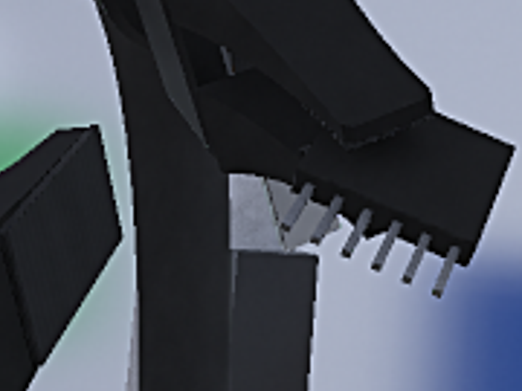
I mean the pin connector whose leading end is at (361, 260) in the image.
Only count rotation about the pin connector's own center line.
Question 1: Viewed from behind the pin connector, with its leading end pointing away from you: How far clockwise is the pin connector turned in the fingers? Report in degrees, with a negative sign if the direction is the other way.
-27
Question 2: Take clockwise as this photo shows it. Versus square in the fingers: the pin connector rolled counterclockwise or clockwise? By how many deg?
27° clockwise
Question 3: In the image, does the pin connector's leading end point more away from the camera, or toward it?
Toward
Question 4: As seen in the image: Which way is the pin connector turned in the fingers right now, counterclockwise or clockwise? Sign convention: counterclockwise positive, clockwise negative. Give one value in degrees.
-27
